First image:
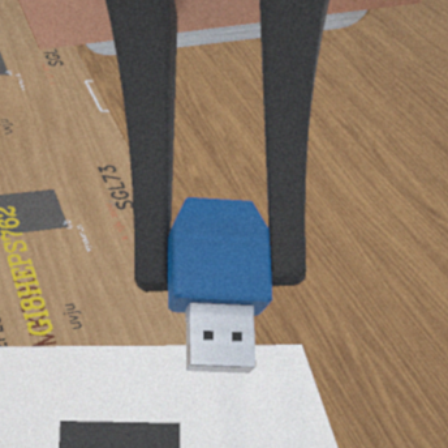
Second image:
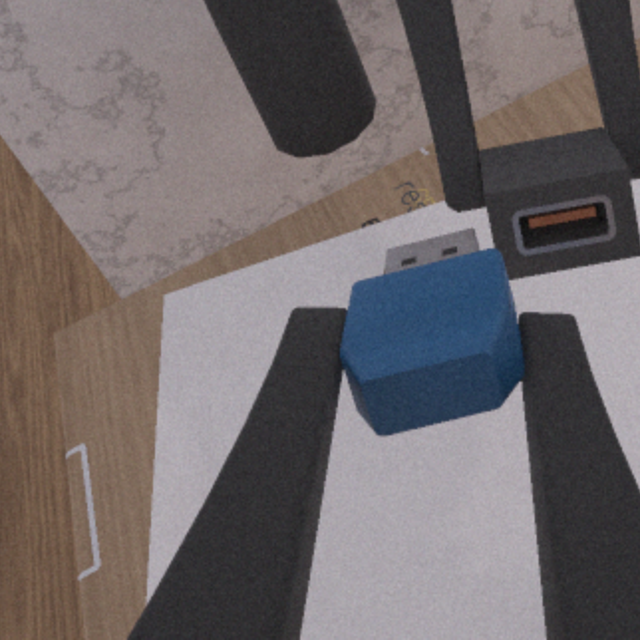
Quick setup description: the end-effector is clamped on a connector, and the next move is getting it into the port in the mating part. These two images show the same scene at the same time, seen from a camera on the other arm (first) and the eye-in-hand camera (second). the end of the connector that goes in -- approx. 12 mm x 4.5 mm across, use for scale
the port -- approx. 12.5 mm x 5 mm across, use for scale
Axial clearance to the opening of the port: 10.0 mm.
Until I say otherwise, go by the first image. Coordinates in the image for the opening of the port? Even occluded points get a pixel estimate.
(120, 425)
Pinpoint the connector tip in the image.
(220, 369)
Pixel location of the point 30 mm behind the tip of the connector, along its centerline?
(217, 220)
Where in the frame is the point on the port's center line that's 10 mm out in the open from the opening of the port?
(121, 371)
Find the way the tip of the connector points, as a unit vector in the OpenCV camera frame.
[-0.02, 0.95, -0.30]
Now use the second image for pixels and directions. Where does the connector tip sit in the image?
(434, 252)
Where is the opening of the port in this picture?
(564, 225)
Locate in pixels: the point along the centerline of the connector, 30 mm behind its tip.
(432, 379)
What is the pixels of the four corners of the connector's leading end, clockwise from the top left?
(385, 248), (474, 226), (482, 257), (394, 278)
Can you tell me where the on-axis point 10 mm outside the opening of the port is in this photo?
(572, 251)
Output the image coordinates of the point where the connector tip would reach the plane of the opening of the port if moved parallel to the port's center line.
(435, 226)
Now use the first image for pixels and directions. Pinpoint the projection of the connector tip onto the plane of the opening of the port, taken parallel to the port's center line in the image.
(221, 425)
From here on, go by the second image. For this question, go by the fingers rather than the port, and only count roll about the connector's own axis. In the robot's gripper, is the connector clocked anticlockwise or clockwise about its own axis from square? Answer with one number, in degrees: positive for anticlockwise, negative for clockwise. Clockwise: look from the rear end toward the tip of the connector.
16
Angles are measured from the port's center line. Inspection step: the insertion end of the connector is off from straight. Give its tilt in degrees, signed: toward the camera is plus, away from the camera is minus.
3°
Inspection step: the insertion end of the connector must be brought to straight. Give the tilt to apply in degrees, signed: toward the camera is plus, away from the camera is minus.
-3°
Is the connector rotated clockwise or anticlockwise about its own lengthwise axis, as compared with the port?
anticlockwise
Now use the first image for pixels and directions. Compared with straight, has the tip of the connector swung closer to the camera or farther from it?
closer
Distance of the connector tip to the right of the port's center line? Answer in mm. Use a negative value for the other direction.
18
